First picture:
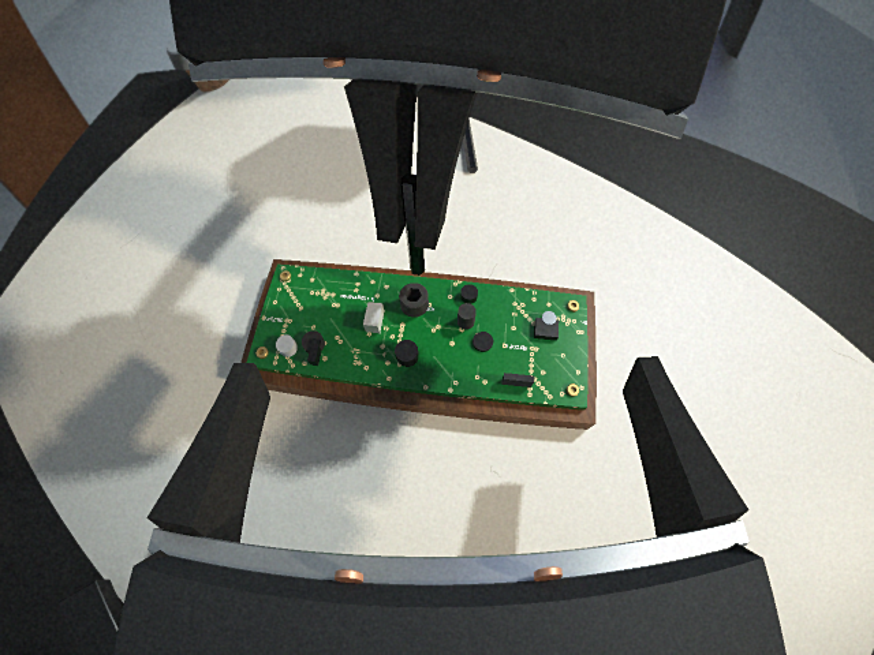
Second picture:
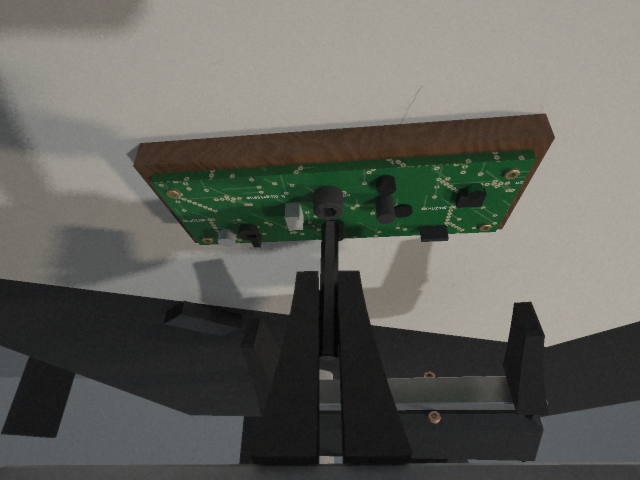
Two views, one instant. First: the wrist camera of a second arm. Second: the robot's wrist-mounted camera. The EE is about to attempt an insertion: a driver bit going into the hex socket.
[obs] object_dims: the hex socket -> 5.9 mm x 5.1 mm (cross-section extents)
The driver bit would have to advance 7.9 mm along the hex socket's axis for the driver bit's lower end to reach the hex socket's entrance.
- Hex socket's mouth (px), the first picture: (413,294)
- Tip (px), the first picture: (417,270)
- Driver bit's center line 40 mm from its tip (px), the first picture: (409,181)
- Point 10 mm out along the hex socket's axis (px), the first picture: (411,280)
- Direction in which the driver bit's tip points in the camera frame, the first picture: [0.02, 0.47, 0.88]
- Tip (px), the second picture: (330,224)
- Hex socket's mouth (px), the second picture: (328,212)
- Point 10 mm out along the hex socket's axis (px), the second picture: (328,238)
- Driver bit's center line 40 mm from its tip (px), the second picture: (328,354)
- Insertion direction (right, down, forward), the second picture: [0.01, -0.87, 0.49]
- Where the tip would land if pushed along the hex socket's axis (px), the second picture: (330,203)
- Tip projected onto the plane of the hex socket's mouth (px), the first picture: (418,282)

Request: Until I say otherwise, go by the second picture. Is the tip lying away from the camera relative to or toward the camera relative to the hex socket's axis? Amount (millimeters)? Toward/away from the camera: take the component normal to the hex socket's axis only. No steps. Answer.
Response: Toward, 5.3 mm

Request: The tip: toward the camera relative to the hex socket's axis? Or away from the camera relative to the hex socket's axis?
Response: Toward

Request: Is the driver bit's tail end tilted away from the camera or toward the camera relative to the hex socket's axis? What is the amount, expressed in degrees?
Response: Toward, 4°

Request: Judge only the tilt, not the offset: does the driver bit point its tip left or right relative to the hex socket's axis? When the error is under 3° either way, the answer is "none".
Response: none

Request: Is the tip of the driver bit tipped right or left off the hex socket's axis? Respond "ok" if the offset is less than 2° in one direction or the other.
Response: ok
